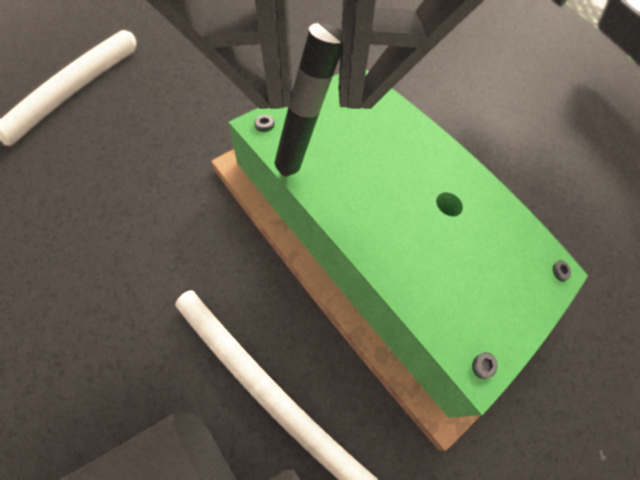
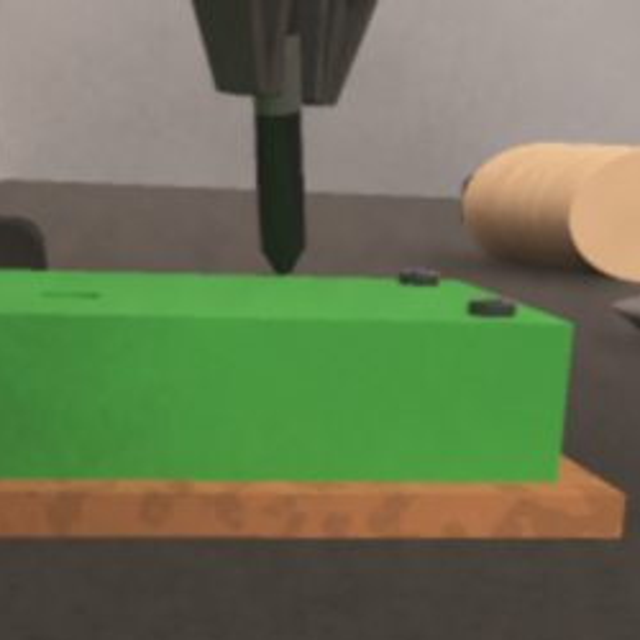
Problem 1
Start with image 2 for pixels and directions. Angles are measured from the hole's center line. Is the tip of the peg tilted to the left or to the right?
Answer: The tip is tilted to the right.

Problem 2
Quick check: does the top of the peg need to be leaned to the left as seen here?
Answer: No.

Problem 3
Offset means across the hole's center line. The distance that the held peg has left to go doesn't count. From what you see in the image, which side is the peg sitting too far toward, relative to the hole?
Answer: The right

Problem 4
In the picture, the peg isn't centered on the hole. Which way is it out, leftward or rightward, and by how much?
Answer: Rightward, 20.5 mm

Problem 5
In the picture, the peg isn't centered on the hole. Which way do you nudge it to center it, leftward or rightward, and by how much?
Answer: Leftward, 20.5 mm

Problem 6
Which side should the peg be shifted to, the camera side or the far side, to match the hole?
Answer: The camera side, 23.6 mm.

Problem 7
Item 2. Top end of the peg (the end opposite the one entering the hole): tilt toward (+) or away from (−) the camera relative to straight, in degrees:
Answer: 10°

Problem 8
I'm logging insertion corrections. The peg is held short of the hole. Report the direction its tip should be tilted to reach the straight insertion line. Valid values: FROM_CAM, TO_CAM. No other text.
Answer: TO_CAM
